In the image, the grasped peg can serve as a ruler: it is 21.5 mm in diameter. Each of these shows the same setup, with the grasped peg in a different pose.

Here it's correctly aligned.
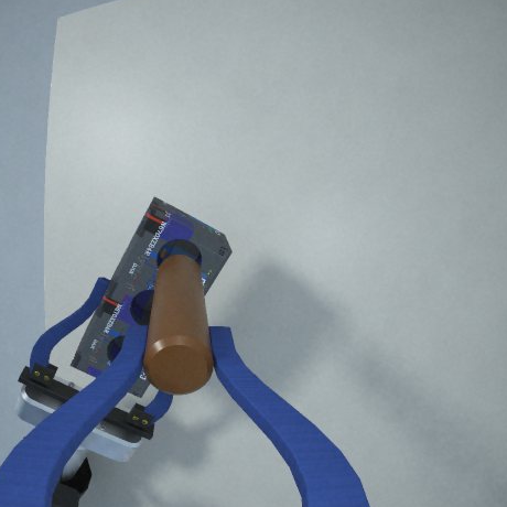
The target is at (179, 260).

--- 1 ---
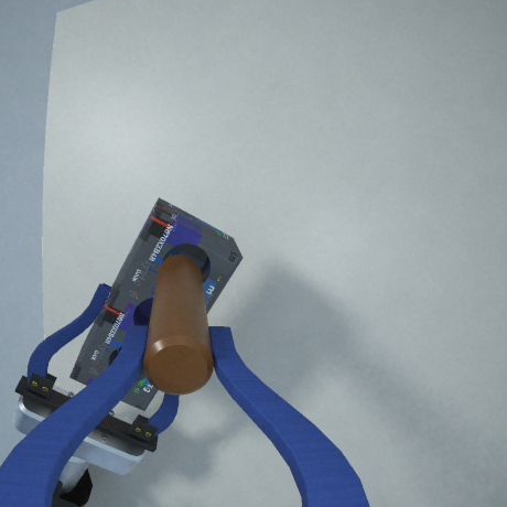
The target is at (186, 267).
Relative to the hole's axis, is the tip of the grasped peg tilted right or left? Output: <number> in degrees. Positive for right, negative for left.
0

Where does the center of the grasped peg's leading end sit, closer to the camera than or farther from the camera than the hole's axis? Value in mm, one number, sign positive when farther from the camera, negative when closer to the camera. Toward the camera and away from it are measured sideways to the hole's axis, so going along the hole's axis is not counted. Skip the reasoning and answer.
+1.6

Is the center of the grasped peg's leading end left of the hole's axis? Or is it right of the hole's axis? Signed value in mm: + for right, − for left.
-3.6
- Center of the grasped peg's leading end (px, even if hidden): (179, 274)

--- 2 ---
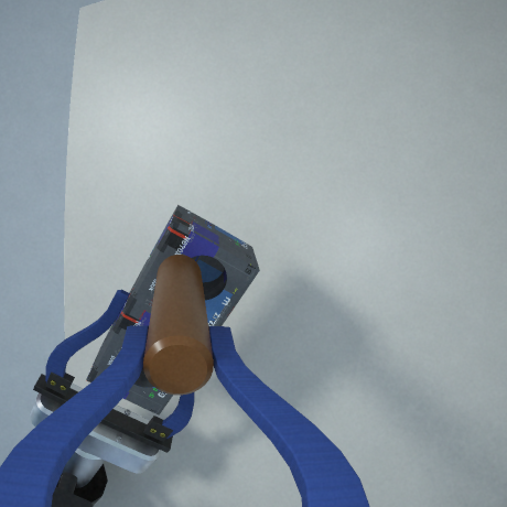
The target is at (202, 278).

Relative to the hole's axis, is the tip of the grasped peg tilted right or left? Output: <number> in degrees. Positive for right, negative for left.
-4

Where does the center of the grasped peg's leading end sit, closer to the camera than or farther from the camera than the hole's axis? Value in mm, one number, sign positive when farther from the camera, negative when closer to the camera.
-2.7

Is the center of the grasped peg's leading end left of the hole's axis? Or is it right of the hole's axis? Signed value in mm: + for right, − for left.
-11.9
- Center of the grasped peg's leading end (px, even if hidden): (179, 274)
